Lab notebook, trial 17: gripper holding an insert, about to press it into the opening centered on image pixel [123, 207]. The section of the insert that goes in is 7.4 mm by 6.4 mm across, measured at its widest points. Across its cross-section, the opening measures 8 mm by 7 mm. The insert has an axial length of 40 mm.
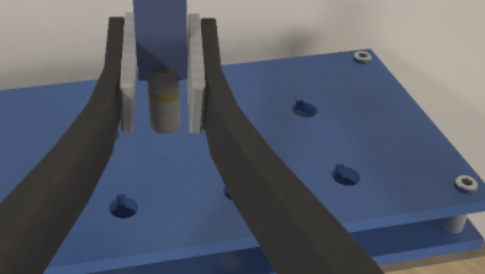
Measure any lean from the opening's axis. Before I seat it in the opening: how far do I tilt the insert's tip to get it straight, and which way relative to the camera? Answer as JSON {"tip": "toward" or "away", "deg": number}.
{"tip": "toward", "deg": 6}
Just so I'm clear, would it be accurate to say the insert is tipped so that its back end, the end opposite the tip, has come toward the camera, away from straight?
Yes
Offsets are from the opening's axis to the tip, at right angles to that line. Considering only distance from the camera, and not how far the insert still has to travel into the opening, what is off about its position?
It is too close to the camera
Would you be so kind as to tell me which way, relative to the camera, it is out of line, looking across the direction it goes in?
Toward the camera
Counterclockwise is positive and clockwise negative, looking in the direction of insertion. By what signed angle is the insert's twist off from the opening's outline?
-12°
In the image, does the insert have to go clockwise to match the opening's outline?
No.
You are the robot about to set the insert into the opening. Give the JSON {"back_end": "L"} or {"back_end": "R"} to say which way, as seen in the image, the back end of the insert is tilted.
{"back_end": "L"}
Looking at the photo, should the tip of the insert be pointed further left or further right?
It should be pointed further left.
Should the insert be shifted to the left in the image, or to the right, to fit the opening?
It should be shifted to the left.
